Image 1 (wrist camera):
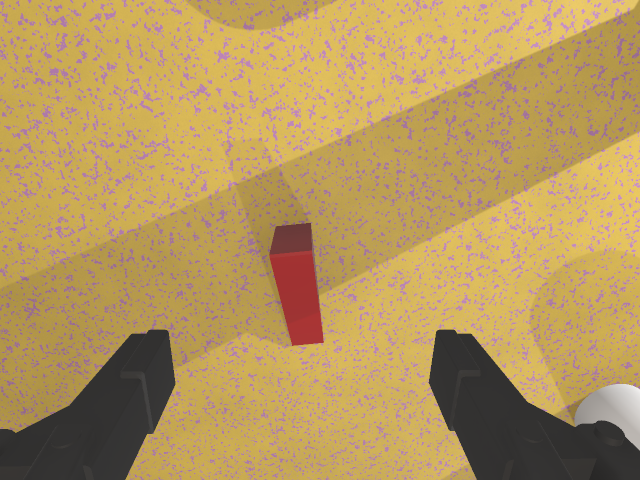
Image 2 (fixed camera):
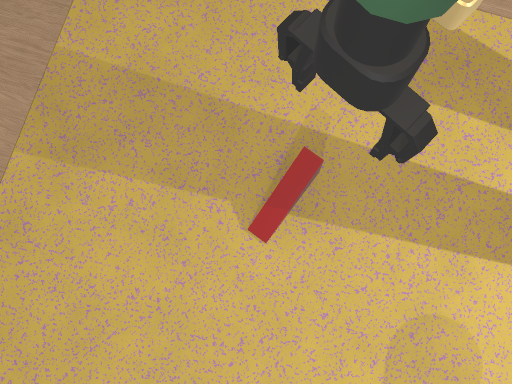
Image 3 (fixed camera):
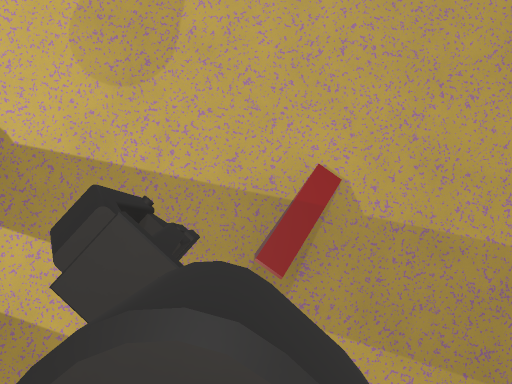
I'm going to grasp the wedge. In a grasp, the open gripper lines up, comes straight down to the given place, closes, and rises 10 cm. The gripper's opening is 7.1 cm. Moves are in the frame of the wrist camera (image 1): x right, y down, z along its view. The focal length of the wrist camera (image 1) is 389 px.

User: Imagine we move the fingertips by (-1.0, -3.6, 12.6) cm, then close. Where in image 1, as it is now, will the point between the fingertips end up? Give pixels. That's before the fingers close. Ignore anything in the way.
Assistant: (295, 233)

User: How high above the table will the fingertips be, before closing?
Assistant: 1.7 cm

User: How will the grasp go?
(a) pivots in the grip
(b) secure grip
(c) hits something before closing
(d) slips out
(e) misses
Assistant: b
